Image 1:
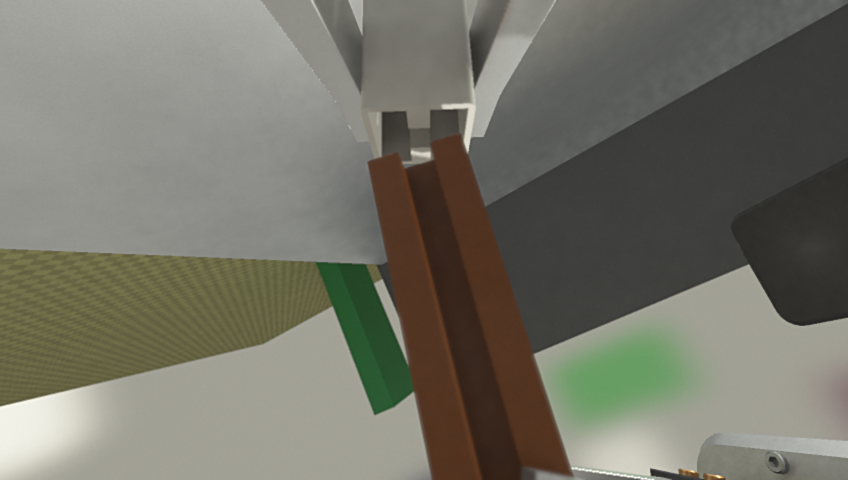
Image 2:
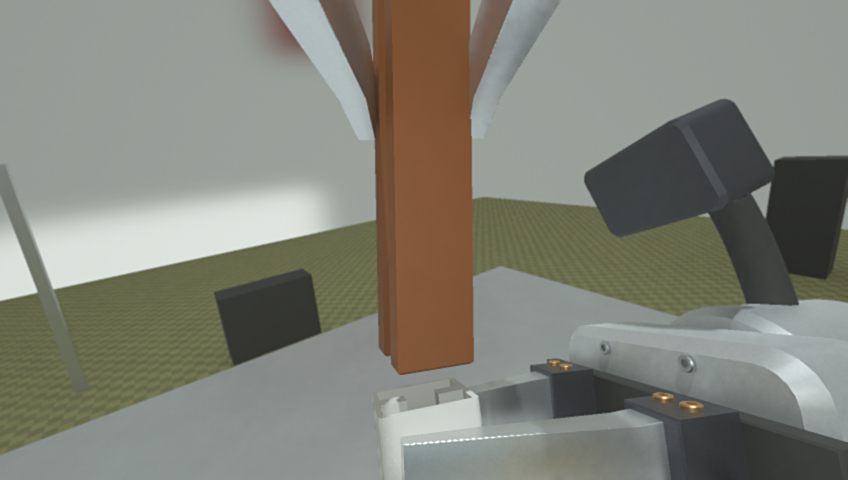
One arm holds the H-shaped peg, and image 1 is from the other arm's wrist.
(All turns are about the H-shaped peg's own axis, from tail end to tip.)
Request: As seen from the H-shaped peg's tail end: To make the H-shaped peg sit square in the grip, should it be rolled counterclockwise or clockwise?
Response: Clockwise
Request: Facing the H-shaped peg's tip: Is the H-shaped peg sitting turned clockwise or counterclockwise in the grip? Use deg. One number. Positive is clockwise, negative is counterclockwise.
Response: 20.5
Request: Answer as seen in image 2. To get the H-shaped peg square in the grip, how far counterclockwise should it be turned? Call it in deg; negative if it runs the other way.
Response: -20.5
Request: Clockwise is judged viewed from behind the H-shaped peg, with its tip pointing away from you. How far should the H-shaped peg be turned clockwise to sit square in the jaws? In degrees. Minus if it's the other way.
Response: 20.5
